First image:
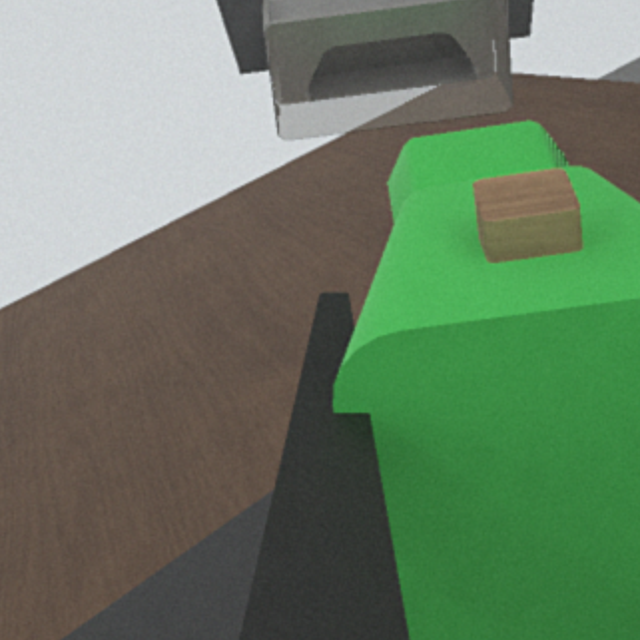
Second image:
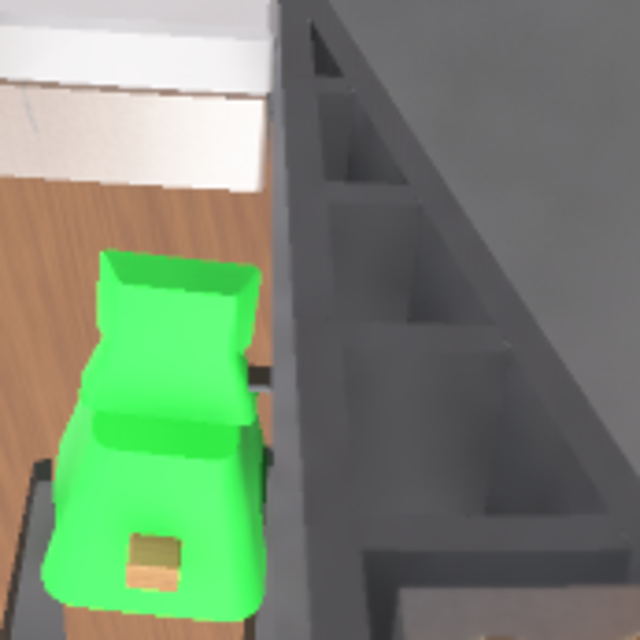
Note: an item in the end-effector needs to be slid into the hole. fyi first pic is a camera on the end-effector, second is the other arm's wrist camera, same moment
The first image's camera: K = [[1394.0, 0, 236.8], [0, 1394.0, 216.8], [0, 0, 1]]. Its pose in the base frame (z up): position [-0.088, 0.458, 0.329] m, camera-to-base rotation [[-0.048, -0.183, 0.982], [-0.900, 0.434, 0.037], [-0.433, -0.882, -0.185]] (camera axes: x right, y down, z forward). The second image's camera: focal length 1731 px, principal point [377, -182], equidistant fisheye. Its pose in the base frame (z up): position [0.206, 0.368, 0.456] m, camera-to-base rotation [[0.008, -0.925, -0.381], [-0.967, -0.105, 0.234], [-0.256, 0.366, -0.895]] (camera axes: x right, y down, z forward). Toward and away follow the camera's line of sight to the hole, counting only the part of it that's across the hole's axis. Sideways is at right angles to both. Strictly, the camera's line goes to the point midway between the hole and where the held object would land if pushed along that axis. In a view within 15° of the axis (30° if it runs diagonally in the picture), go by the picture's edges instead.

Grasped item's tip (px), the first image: [473, 150]
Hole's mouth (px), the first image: [390, 68]
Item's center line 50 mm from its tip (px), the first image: [544, 389]
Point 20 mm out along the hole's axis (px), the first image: [406, 118]
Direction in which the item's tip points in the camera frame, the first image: [0.03, -0.45, 0.89]
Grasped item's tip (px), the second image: [179, 274]
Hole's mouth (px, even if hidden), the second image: [124, 130]
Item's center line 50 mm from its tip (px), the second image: [162, 472]
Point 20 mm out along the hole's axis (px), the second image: [124, 244]
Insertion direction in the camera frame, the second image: [0.10, -0.82, -0.57]
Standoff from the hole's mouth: 27.7 mm
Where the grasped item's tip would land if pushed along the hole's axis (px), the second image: [184, 121]
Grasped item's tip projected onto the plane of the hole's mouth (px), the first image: [441, 76]
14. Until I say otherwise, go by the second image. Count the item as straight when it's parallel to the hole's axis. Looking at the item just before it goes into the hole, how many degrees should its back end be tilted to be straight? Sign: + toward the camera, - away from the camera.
+3°
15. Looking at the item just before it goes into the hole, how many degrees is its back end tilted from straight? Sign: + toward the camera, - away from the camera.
-3°
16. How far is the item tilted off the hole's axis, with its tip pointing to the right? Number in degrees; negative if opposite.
2
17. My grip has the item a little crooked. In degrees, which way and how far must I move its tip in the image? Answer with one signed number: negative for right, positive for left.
2°
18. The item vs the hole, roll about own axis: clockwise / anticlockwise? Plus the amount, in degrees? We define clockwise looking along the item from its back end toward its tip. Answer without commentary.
Anticlockwise, 2 degrees
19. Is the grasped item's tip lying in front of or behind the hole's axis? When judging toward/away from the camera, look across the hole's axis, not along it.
Behind
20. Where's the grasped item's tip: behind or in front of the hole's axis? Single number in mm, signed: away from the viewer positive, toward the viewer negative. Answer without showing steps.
1.8
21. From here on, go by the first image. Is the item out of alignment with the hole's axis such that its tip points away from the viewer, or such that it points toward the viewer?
Toward
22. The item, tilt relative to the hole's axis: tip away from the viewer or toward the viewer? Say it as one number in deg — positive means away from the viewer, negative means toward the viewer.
-2
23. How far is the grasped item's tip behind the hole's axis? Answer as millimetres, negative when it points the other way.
3.7
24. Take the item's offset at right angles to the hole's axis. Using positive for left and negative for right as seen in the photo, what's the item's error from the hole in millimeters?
-6.1 mm
